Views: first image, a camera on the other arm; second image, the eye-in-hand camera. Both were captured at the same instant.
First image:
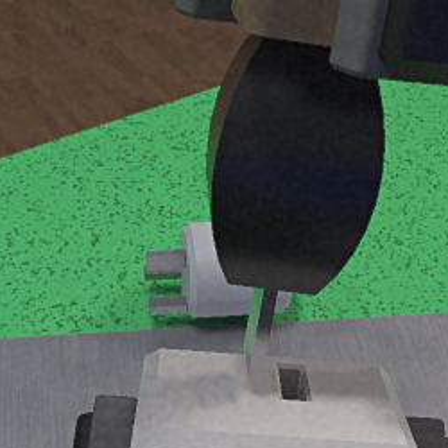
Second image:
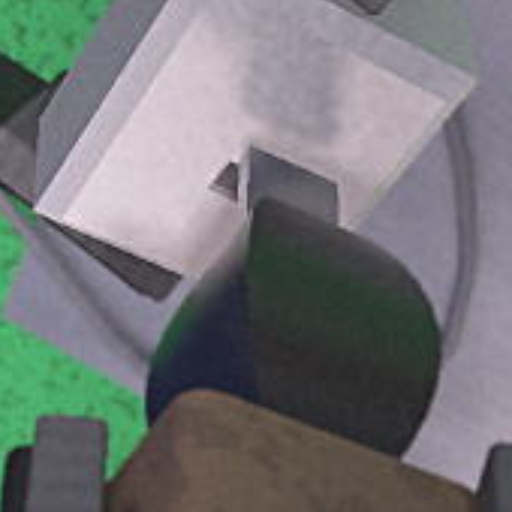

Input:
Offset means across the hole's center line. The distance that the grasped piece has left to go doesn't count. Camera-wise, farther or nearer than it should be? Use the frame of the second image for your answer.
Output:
Nearer
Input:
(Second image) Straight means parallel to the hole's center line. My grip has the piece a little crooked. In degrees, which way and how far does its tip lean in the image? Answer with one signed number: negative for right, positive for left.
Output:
-3°
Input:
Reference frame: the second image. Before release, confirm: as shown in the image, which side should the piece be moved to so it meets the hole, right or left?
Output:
Left
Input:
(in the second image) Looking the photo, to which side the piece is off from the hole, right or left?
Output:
Right
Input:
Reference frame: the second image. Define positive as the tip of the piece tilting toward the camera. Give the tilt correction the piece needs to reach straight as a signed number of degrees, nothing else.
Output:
-3
